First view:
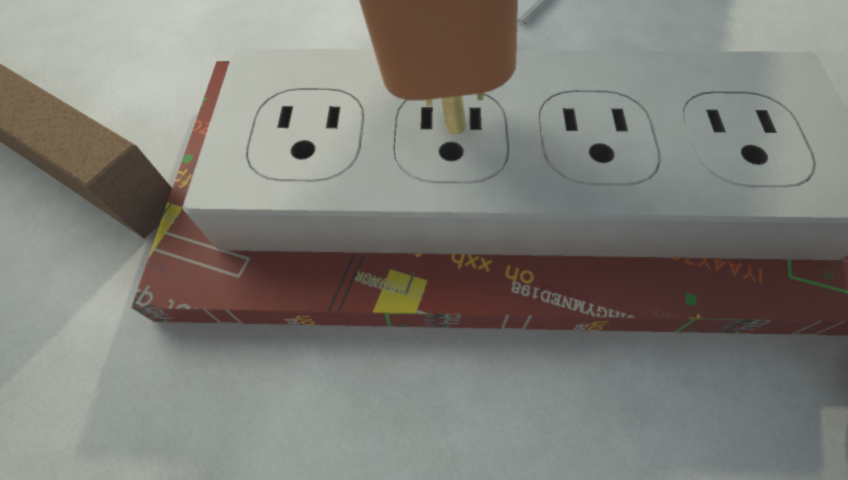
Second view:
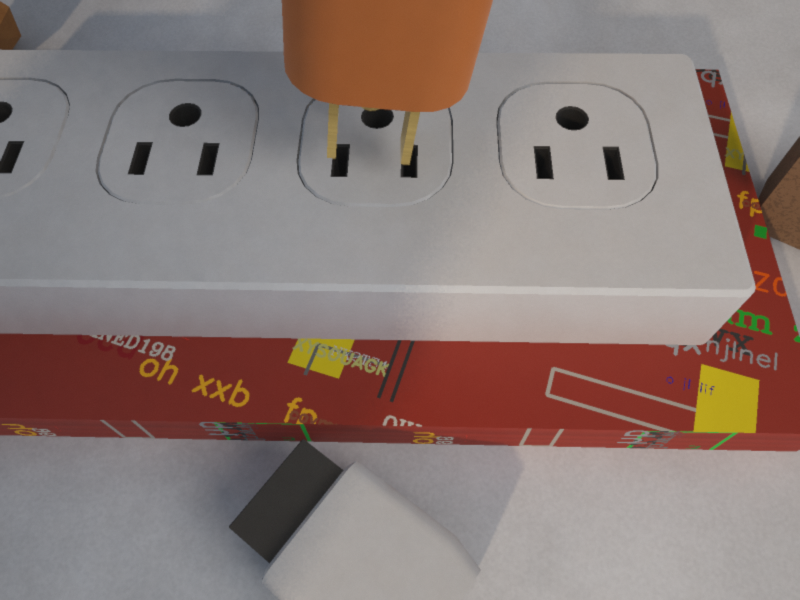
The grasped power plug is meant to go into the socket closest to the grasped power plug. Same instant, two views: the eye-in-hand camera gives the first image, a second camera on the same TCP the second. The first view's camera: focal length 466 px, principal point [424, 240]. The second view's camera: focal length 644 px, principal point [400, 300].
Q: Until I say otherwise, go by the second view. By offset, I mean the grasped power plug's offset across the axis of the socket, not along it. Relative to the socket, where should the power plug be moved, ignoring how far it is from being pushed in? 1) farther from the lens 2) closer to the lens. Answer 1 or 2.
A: 1
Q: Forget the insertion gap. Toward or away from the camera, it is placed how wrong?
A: Too much toward the camera
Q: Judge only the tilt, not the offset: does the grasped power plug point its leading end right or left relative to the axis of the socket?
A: left
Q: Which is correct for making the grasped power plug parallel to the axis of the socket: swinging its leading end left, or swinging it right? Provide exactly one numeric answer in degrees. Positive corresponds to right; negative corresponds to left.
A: 8
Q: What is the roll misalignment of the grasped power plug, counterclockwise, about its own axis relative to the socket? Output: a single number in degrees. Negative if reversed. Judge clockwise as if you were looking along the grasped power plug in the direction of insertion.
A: 1
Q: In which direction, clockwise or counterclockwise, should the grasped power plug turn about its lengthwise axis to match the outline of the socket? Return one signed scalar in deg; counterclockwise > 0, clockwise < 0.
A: -1
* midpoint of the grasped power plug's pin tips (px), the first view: [455, 110]
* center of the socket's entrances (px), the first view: [451, 133]
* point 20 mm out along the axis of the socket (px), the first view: [454, 70]
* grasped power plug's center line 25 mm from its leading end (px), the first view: [443, 21]
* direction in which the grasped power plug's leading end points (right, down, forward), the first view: [0.15, 0.47, 0.87]
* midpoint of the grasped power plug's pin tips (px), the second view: [369, 127]
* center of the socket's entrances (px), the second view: [376, 139]
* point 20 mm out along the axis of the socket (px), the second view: [370, 52]
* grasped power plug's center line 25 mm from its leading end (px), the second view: [383, 3]
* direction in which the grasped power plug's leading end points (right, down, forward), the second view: [-0.13, 0.48, 0.87]
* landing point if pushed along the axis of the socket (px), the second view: [371, 149]
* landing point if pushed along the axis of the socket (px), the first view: [454, 126]
